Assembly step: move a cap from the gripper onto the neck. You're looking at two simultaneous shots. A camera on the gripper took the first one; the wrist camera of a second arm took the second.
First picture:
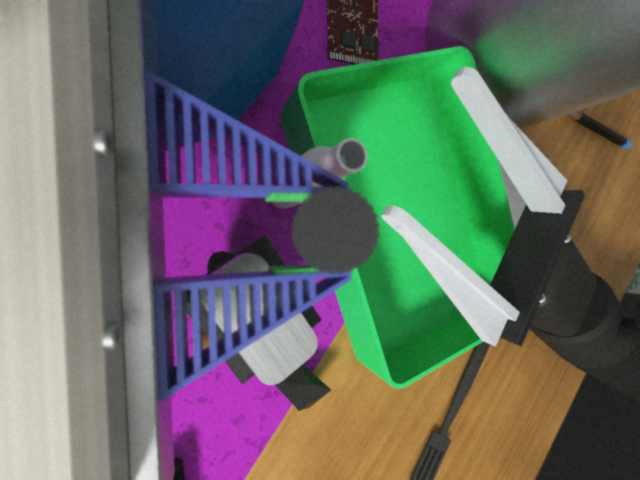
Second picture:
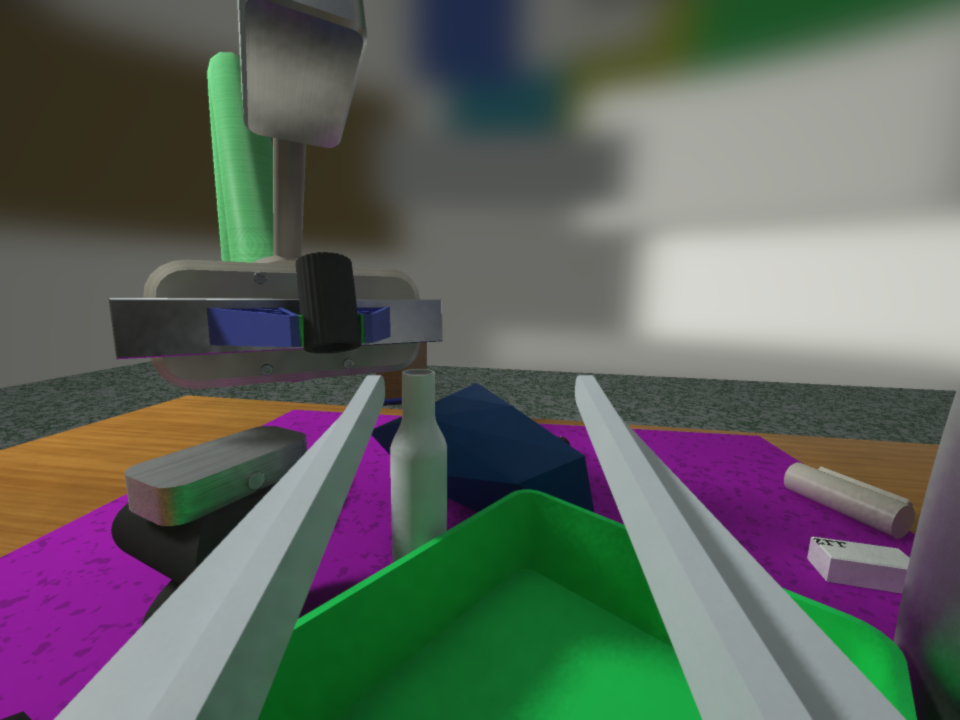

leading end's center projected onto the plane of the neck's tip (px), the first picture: (322, 232)
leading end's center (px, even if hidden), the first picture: (332, 232)

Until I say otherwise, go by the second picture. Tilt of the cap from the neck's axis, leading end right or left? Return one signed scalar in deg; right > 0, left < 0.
5

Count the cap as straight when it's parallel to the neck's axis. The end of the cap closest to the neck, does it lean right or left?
It leans right.
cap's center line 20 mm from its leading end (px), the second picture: (327, 291)
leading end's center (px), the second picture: (333, 347)
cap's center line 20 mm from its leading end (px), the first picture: (334, 231)
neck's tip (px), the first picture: (352, 155)
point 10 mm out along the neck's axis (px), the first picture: (366, 147)
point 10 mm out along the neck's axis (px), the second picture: (418, 343)
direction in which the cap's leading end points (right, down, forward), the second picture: [0.16, 0.98, -0.15]
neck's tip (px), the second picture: (418, 371)
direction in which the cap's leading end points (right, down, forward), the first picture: [0.01, -0.01, 1.00]
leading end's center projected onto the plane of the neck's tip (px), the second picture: (334, 372)

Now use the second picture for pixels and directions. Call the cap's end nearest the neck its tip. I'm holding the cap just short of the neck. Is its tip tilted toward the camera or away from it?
Toward the camera.

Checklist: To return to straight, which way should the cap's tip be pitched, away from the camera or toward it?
The tip should be pitched 20° away from the camera.

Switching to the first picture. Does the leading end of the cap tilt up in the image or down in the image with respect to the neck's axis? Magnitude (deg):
7° down

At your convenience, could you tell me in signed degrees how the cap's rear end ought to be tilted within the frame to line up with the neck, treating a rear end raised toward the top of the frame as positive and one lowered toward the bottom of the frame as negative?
-7°

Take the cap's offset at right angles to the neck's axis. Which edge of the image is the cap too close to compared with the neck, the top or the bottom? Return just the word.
bottom

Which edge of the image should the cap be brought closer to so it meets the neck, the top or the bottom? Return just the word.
top
